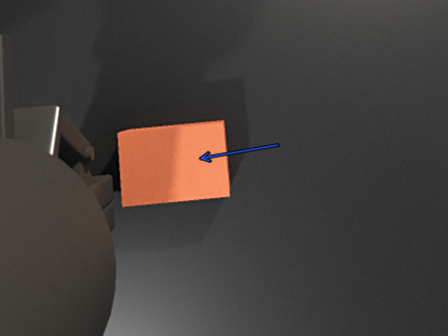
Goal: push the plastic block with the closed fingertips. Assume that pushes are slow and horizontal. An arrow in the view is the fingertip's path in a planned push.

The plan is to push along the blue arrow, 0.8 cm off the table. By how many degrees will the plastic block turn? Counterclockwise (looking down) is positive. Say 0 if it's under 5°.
0
